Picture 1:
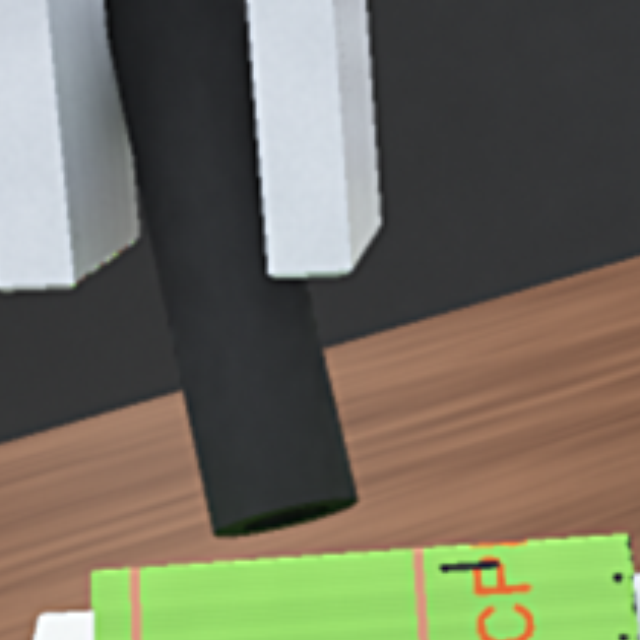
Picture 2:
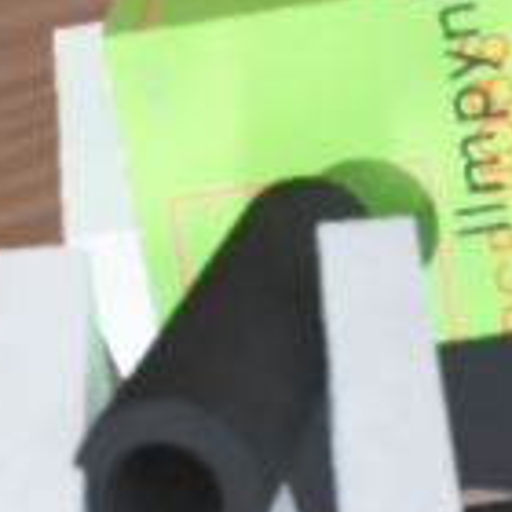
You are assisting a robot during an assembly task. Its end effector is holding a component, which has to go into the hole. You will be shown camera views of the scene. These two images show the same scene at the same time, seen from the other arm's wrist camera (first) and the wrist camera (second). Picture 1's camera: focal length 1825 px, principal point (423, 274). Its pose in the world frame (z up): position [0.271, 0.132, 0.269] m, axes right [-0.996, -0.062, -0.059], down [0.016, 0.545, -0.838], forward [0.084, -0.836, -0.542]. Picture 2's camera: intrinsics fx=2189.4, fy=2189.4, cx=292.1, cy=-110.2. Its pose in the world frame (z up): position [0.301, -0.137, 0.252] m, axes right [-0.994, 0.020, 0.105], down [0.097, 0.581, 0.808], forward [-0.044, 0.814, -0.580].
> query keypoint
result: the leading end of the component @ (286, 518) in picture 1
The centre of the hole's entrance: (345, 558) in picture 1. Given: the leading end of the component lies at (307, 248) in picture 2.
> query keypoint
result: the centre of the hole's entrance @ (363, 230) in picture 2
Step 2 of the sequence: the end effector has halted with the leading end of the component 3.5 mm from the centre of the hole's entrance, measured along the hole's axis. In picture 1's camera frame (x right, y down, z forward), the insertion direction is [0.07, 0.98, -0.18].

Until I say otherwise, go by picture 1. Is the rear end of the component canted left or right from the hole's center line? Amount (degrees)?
10 degrees left

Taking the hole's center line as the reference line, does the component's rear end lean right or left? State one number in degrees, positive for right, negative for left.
-10

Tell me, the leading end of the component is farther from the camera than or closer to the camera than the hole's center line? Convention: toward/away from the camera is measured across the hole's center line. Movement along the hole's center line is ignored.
Farther

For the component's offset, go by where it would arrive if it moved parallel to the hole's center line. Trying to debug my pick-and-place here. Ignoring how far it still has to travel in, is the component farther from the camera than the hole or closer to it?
Farther

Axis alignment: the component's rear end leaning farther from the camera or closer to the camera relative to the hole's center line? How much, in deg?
5 degrees farther

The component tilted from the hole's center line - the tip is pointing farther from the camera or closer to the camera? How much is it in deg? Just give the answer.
5 degrees closer
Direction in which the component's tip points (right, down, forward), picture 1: [0.24, 0.94, -0.25]
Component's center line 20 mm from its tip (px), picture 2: (257, 336)
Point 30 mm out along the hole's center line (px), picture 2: (375, 384)
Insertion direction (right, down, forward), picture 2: [0.00, -0.20, 0.98]
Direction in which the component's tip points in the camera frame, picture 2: [0.18, -0.15, 0.97]
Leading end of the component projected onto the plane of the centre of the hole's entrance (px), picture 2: (307, 232)
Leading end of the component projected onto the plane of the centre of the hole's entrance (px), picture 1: (288, 562)

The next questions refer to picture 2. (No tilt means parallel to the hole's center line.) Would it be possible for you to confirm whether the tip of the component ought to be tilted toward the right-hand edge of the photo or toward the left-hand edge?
It ought to be tilted toward the left-hand edge.

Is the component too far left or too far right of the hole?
left

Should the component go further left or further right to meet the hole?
right
